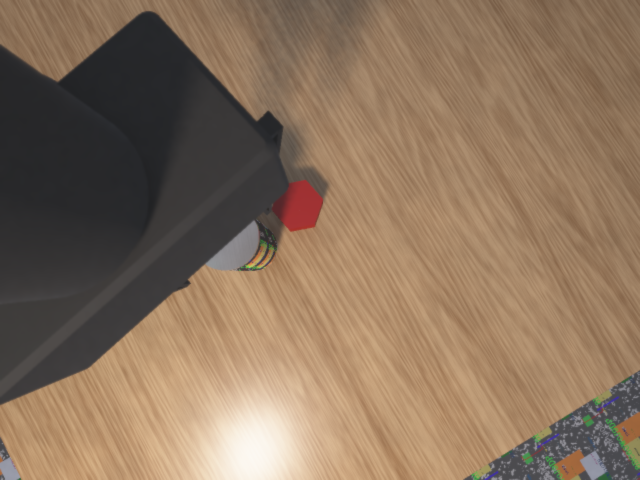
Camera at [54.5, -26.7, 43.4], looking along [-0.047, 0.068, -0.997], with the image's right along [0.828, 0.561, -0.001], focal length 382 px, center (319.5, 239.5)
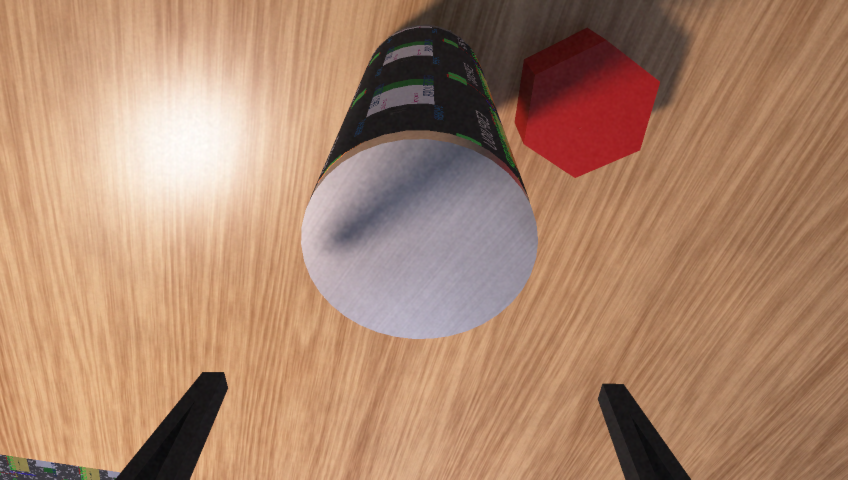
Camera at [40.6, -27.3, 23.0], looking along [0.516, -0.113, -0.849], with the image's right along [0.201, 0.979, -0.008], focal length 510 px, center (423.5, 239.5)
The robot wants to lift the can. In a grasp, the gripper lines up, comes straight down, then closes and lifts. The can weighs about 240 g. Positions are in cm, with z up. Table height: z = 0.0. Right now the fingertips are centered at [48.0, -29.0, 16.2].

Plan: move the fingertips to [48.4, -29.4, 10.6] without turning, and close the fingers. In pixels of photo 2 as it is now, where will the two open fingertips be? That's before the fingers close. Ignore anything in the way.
[283, 246] and [531, 254]

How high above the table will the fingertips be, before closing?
10.6 cm

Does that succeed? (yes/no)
no

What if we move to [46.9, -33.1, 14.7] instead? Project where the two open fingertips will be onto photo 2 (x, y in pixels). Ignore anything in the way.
[50, 317] and [388, 328]

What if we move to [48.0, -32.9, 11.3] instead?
[156, 266] and [411, 274]

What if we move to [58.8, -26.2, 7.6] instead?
[451, 393] and [614, 398]
